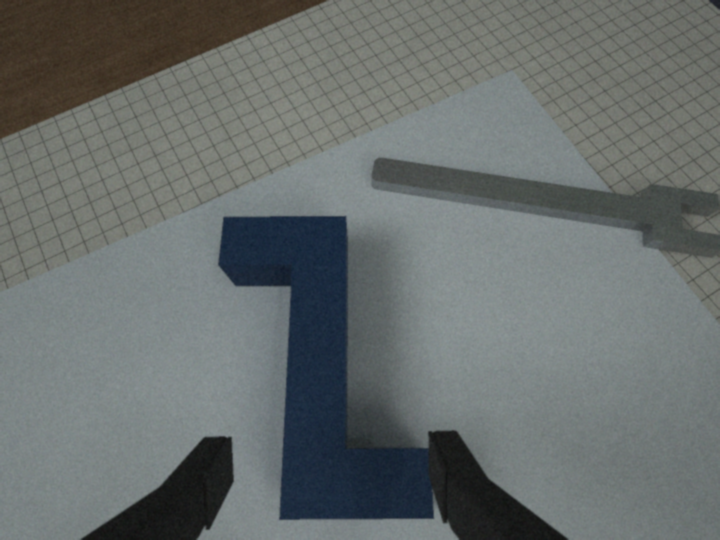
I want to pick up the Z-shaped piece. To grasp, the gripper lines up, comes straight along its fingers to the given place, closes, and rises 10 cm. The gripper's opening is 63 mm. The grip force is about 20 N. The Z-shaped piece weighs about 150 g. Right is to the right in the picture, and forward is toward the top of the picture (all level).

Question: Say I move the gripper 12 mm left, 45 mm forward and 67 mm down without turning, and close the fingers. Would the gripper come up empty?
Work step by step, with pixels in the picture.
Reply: Open fingertips: [253, 354] and [381, 351]
Their height above the table: 8 mm
Way in: clear.
The fingers overlap it by 31 mm from their tips.
Width at the pads: 25 mm
Once gripped, the pads press on it head-on.
Weight: about 150 g
Center of mass: [319, 356]
The pads can hold that.
Answer: No.

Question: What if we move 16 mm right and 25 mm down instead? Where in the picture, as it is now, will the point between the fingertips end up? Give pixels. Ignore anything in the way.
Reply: [378, 453]
